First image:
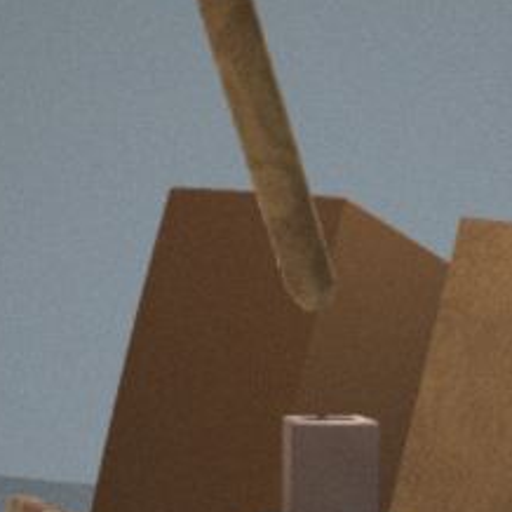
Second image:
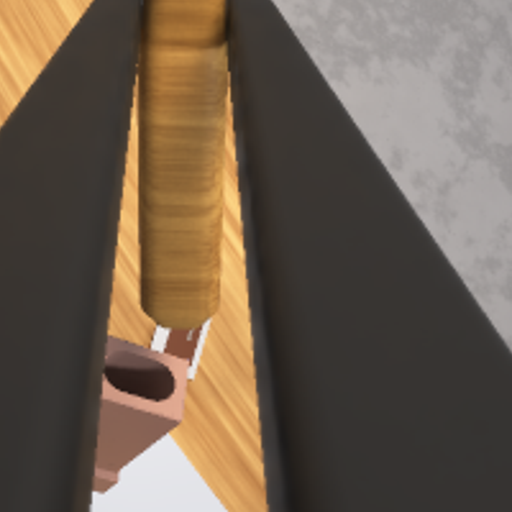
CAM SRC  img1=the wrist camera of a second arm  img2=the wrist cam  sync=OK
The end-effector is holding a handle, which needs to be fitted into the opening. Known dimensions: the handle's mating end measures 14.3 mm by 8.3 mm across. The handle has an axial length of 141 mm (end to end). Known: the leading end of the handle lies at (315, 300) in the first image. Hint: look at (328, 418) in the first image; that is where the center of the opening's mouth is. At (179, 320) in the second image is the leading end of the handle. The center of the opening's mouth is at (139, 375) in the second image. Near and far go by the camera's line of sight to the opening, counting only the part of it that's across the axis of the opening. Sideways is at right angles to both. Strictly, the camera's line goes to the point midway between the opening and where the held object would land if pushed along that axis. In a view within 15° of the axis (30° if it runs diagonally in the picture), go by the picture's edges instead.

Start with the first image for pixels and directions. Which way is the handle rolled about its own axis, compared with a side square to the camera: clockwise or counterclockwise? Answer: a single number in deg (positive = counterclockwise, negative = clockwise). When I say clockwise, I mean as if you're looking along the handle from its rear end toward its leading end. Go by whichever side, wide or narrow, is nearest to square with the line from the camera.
4

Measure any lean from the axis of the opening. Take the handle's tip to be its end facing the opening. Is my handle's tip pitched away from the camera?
Yes.

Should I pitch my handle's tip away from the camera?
No.

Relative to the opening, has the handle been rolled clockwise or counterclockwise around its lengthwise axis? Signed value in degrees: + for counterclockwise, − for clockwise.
1

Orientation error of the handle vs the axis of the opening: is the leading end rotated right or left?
right

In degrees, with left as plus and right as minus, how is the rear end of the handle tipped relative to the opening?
+16°

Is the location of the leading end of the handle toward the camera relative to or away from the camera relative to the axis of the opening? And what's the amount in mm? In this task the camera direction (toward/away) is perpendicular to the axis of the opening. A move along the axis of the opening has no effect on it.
1 mm toward

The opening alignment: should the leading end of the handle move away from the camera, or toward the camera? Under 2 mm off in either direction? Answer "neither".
neither
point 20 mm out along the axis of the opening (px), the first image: (329, 303)
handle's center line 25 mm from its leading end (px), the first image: (274, 164)
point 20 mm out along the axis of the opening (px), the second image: (182, 335)
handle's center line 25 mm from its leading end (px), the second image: (180, 208)
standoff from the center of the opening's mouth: 20 mm
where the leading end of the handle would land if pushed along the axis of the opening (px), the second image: (136, 363)
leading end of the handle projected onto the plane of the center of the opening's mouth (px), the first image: (314, 418)
